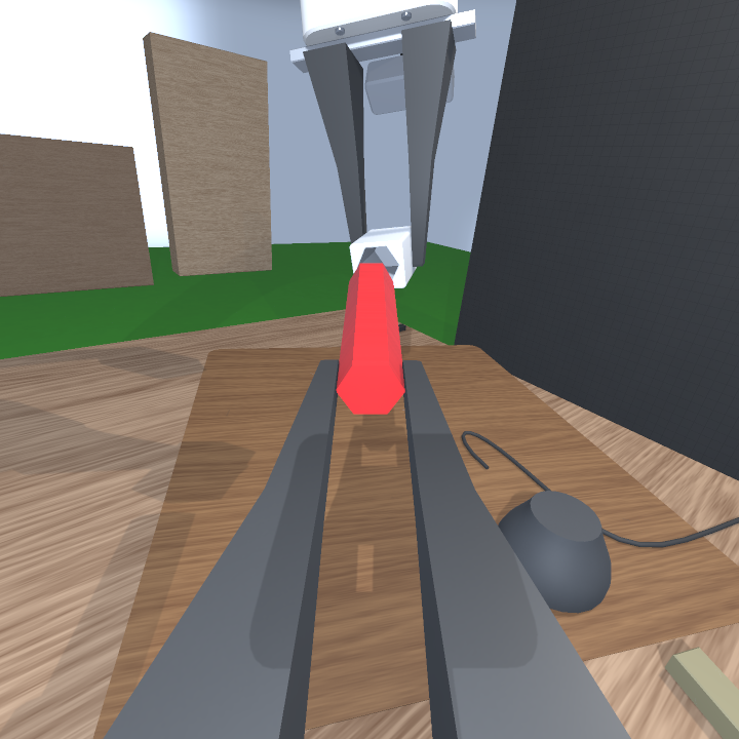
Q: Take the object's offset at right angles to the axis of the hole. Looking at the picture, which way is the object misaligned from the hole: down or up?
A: Down
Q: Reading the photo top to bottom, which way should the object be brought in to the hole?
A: Toward the top
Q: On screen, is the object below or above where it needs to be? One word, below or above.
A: below
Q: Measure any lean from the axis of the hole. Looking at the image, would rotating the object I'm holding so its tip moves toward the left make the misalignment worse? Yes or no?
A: Yes
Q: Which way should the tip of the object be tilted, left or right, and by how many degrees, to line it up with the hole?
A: Right, 14 degrees
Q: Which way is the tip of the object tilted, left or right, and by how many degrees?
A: Left, 14 degrees
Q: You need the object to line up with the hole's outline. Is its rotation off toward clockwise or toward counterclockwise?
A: It's off toward clockwise.
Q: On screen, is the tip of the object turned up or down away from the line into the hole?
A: up
